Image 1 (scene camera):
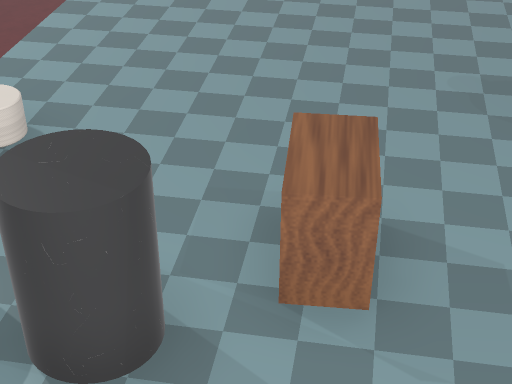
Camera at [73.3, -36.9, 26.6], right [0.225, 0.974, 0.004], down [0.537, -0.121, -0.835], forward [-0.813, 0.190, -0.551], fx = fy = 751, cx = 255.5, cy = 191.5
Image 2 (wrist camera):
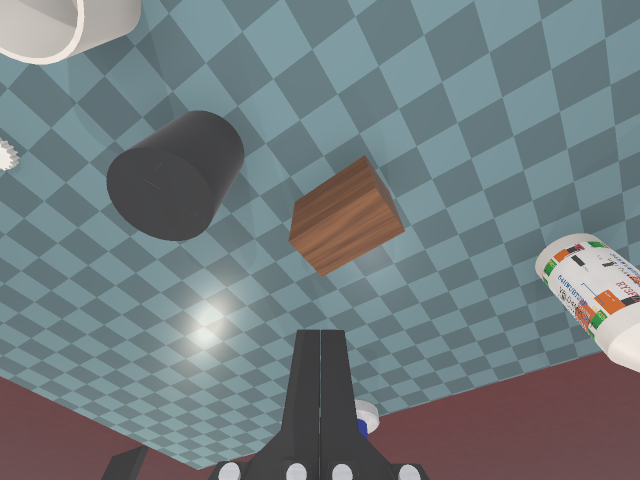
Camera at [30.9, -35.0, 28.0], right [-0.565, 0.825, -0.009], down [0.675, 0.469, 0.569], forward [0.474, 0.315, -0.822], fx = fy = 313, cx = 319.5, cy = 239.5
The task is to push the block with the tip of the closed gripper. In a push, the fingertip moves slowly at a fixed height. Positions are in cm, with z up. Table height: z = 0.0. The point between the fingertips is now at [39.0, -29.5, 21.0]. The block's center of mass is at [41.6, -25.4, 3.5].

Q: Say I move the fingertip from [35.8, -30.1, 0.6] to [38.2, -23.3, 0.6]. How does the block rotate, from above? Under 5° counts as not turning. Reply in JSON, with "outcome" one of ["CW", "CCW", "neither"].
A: {"outcome": "CW"}
